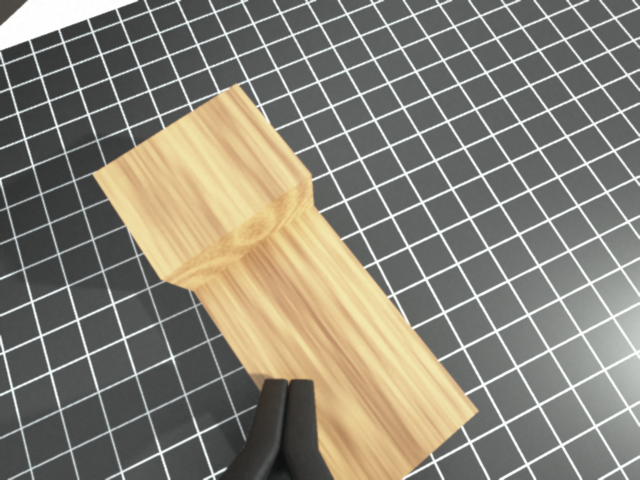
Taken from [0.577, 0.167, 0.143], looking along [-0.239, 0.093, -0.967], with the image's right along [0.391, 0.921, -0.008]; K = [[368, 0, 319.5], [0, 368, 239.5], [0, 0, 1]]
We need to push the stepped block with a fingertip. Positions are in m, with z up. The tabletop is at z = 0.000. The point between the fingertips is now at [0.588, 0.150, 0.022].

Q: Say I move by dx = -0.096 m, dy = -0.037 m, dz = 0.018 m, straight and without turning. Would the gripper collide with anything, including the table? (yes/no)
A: yes

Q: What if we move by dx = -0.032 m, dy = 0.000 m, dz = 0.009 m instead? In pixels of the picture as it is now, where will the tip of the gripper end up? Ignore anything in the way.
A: [248, 297]
